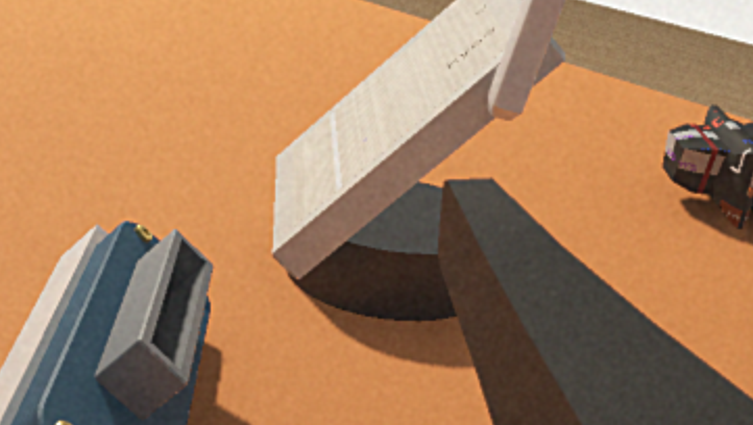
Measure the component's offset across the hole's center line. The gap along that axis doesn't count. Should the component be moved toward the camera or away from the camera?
away from the camera
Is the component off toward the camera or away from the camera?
toward the camera
